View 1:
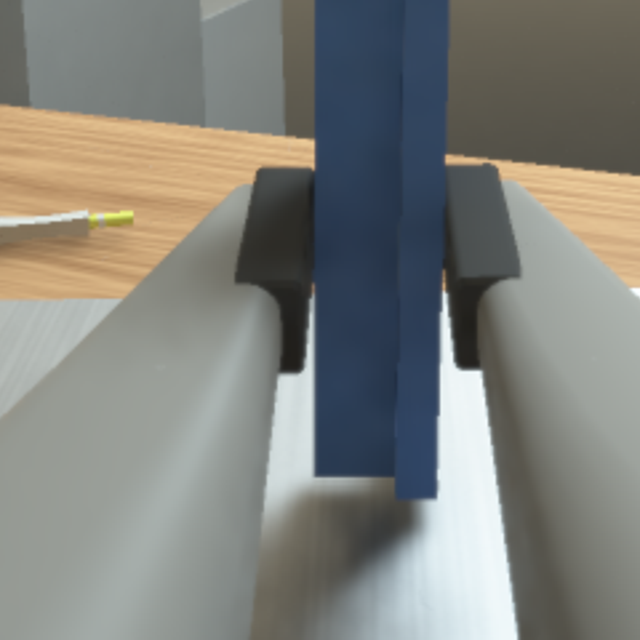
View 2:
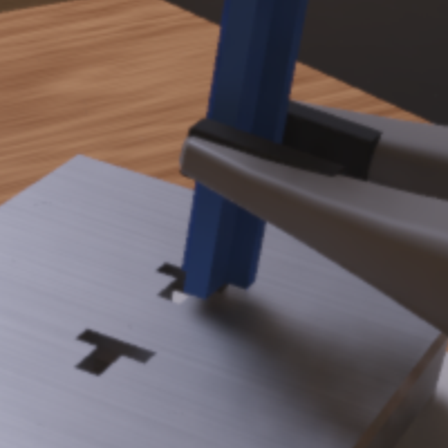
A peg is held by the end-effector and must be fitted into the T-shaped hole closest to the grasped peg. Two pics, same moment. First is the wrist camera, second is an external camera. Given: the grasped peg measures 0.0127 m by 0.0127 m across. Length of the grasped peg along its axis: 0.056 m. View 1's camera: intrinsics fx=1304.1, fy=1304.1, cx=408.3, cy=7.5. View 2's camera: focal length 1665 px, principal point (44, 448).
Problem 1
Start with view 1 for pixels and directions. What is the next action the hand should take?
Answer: Shift the peg 4.8 mm to the far side. Then slide it straight in.
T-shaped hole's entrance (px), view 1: (376, 458)
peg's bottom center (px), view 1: (374, 465)
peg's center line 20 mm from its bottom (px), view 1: (376, 289)
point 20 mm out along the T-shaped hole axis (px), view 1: (373, 290)
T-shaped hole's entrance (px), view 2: (183, 286)
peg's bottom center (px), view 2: (208, 283)
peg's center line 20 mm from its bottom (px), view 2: (226, 178)
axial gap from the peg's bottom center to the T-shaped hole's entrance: 2.2 mm
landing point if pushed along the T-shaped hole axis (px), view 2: (206, 294)
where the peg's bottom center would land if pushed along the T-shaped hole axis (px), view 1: (374, 484)
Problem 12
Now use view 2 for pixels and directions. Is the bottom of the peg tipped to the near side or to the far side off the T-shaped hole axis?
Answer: near side
